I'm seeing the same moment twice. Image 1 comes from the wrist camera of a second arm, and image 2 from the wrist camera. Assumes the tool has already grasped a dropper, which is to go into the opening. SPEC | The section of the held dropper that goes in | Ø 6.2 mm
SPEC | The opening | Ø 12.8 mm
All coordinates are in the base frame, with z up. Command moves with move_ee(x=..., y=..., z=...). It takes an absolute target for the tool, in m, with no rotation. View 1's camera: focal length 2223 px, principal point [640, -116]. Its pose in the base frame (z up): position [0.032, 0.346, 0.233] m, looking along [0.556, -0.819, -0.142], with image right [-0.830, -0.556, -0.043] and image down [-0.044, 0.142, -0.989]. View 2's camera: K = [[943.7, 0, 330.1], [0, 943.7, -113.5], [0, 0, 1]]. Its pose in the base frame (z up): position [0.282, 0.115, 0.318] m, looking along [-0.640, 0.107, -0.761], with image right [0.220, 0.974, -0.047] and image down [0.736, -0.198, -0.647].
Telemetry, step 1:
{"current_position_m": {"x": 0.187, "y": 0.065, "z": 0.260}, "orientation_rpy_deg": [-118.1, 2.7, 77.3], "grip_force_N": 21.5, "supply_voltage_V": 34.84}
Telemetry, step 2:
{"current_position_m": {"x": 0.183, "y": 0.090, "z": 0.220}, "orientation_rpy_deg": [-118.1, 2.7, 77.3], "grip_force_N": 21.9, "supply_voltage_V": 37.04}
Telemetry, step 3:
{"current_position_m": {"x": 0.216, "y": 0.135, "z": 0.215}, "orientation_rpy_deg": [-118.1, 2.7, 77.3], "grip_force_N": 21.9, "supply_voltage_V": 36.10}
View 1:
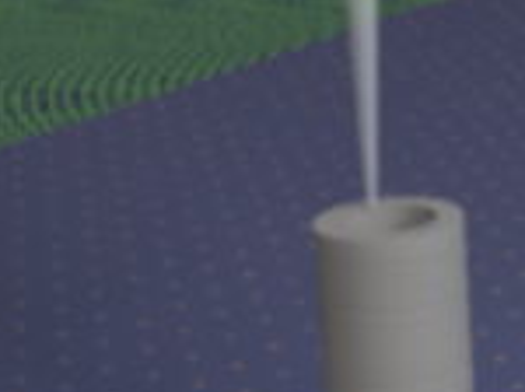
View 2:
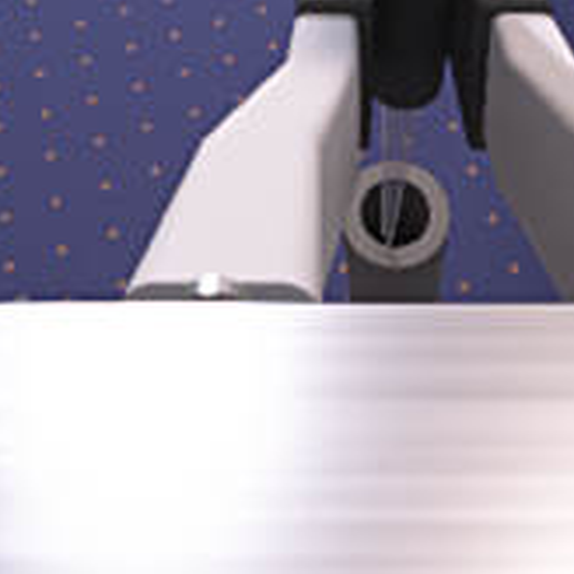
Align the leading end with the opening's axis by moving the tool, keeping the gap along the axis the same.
move_ee(x=0.211, y=0.138, z=0.215)
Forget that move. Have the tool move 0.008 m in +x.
move_ee(x=0.224, y=0.135, z=0.215)
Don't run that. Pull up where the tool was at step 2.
{"x": 0.183, "y": 0.090, "z": 0.220}
